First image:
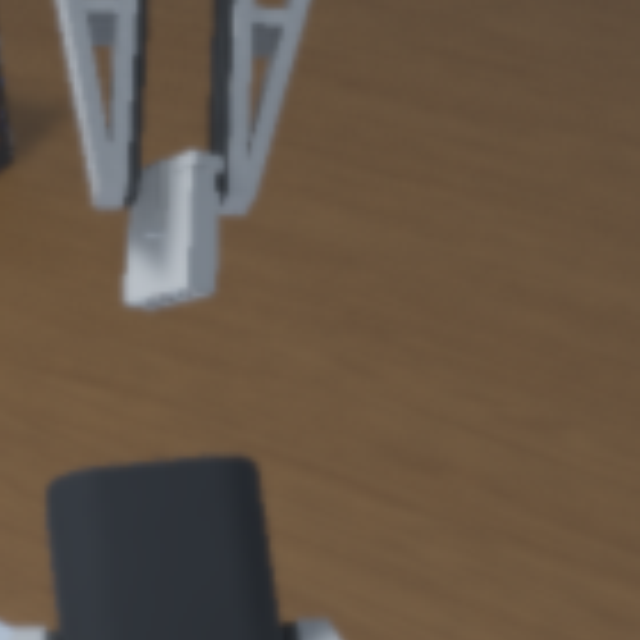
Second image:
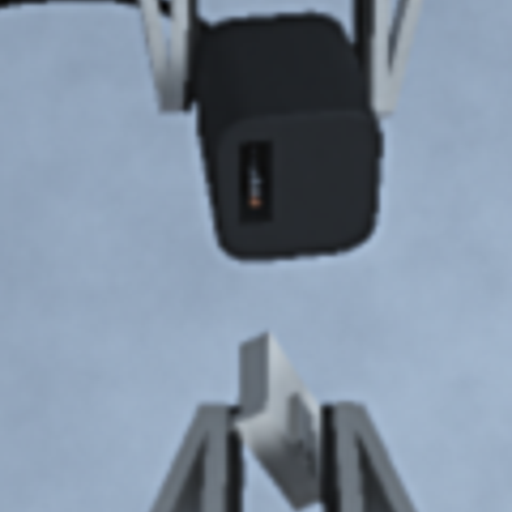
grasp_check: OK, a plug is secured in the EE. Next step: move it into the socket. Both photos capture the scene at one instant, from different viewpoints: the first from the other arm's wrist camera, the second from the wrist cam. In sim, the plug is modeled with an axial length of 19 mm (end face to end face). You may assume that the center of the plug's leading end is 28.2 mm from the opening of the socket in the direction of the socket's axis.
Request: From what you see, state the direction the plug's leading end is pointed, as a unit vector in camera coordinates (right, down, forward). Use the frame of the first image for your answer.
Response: [-0.04, 1.00, 0.05]

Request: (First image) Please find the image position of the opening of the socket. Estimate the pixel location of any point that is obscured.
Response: [201, 479]

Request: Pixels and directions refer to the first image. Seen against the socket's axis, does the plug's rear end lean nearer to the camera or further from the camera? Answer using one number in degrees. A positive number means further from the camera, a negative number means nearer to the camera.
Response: -10

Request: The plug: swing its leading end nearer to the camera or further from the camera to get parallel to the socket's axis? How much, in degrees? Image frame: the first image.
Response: 10° nearer

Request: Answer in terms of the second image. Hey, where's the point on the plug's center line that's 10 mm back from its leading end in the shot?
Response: [281, 420]

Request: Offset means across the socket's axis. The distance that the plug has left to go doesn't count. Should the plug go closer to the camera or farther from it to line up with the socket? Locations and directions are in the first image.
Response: Closer

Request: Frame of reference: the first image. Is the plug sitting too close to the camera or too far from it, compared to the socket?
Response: Too far

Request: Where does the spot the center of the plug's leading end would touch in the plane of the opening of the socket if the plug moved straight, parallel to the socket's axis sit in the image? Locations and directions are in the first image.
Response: [196, 500]

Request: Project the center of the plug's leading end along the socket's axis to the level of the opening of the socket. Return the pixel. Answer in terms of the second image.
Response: [252, 240]

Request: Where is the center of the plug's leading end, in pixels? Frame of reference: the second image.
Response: [280, 375]

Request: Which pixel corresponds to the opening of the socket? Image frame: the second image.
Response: [256, 183]

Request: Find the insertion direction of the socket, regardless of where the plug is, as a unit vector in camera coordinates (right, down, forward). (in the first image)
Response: [0.13, 0.98, -0.13]

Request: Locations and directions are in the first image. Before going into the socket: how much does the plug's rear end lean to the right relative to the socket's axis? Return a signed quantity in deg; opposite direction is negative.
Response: +10

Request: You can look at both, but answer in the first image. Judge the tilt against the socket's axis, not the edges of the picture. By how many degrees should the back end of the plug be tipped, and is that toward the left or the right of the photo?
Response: 10°, toward the left.

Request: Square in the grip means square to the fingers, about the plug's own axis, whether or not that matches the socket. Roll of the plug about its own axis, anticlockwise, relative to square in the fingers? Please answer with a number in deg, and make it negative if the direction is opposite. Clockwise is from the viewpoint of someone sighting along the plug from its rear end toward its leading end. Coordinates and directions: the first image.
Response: +28

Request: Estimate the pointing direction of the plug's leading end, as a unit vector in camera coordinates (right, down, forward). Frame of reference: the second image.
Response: [-0.02, -0.60, 0.80]

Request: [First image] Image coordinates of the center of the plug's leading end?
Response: [169, 299]

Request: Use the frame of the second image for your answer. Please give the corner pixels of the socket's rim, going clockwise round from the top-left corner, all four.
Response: [237, 142], [273, 139], [273, 221], [239, 225]

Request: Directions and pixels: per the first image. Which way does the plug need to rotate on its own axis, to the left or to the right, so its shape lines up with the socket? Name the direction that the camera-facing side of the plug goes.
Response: Left

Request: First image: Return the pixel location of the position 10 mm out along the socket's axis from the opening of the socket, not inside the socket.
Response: [190, 401]
